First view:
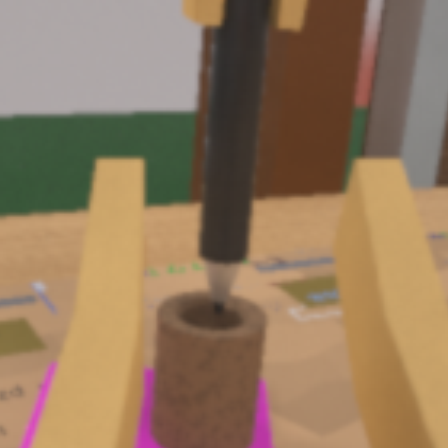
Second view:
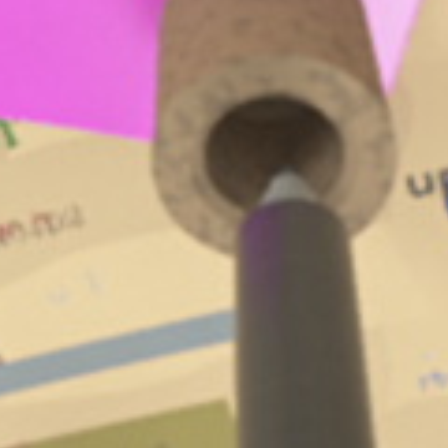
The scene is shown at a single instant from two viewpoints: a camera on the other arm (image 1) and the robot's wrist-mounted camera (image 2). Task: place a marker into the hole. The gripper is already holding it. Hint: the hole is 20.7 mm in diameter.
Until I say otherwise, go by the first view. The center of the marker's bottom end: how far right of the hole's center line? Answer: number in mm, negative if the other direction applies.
2.0
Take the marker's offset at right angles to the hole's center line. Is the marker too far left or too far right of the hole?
right
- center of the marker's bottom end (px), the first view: (218, 314)
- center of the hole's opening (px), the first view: (212, 313)
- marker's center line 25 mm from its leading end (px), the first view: (224, 242)
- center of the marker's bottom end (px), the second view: (286, 170)
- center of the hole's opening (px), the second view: (274, 163)
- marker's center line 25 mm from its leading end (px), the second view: (293, 266)
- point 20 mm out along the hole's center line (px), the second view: (280, 238)
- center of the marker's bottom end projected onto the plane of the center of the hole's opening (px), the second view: (286, 169)
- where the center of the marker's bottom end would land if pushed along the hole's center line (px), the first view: (218, 314)
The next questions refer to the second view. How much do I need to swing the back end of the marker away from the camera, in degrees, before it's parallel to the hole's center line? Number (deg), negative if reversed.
0
